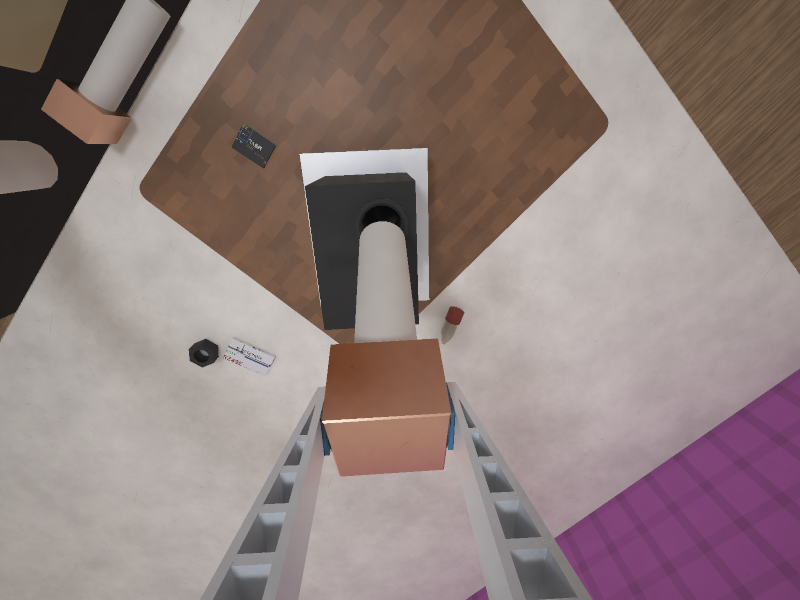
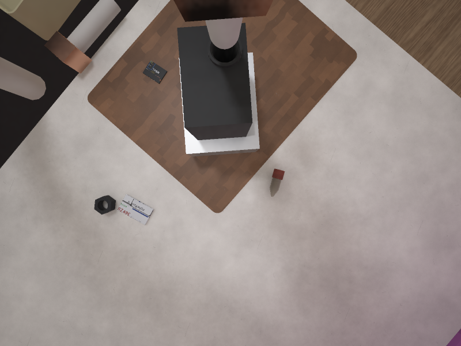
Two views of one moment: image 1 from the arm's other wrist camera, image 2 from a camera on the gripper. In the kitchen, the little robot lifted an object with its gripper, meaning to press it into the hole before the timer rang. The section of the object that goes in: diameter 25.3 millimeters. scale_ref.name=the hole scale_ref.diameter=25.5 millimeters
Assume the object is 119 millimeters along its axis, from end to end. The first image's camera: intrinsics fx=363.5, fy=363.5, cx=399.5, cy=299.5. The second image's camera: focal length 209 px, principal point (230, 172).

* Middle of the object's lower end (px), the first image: (382, 241)
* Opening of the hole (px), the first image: (381, 226)
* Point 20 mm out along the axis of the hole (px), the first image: (382, 233)
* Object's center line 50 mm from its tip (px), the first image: (384, 302)
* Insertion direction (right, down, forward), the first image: [-0.05, -0.38, 0.92]
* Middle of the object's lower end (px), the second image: (224, 31)
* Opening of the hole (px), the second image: (224, 48)
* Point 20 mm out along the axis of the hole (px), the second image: (224, 34)
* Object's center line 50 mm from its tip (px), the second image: (223, 6)
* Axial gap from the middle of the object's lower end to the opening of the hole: 28.3 mm
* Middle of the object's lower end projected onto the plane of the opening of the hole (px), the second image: (225, 51)
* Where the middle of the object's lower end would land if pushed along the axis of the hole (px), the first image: (382, 230)
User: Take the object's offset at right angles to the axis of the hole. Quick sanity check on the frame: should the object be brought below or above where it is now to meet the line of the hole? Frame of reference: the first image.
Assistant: Above
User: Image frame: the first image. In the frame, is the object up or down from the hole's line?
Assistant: It's down from the line in the frame.
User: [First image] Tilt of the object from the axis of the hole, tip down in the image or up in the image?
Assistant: Up
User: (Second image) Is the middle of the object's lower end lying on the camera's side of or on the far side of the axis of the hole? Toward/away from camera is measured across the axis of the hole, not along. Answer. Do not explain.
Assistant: Camera's side
